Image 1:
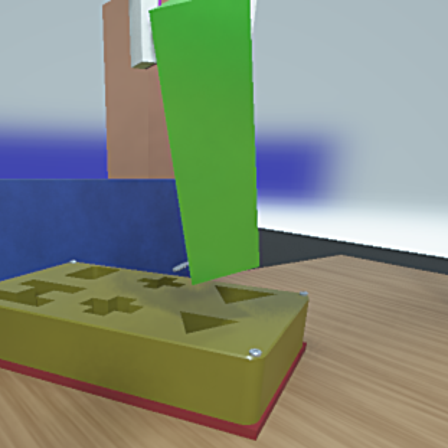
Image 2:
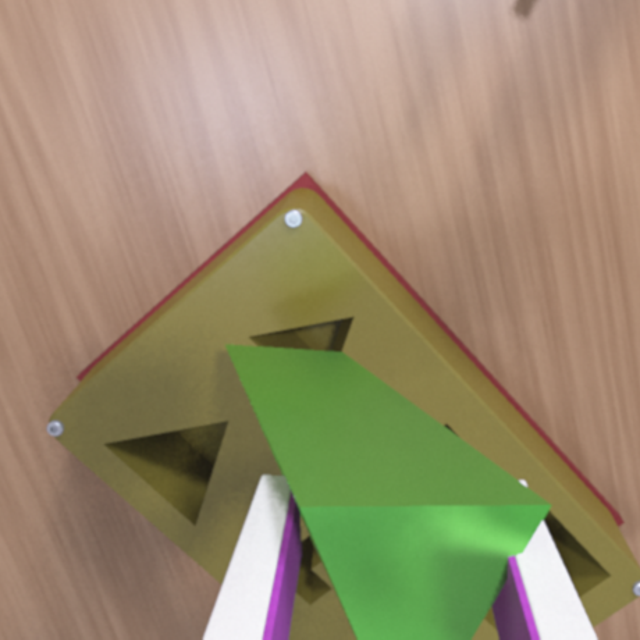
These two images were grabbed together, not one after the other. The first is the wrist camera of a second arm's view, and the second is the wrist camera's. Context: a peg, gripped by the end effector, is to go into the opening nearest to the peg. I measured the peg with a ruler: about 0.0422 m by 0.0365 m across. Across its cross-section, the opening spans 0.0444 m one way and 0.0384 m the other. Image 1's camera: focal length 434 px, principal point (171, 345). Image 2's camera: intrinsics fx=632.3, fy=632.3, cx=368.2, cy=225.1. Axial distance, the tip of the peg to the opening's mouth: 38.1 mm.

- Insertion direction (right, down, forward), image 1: [-0.02, 0.92, 0.38]
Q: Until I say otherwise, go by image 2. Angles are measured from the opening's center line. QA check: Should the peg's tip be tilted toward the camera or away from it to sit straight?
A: The tip should be tilted 17° toward the camera.
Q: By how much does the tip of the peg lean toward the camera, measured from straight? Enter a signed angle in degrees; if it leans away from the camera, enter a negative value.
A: -17°
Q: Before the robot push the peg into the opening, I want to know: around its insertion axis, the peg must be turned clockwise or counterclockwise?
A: Counterclockwise
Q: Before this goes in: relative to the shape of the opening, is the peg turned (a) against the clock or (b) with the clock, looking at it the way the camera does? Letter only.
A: b
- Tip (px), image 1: (219, 266)
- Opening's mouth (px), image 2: (307, 355)
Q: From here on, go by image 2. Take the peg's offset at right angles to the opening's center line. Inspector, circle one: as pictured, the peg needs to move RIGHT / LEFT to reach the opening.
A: Right
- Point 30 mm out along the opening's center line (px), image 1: (204, 276)
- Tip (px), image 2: (281, 383)
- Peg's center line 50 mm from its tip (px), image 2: (311, 426)
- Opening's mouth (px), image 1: (202, 321)
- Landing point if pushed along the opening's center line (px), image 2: (292, 337)
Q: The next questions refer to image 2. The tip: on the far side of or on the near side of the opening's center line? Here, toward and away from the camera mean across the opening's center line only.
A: Near side
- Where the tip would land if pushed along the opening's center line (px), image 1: (215, 324)
